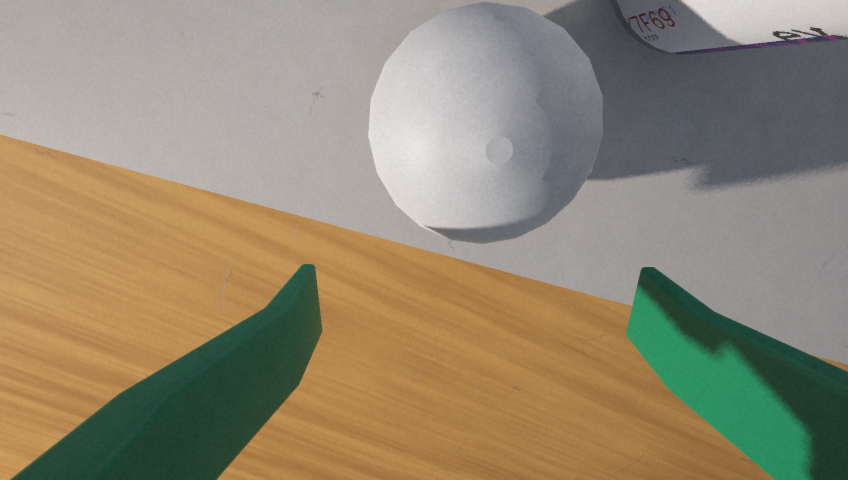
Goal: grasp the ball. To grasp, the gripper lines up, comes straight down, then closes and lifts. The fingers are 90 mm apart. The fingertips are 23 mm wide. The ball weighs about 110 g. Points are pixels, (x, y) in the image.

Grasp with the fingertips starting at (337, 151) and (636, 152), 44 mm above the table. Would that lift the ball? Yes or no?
Yes
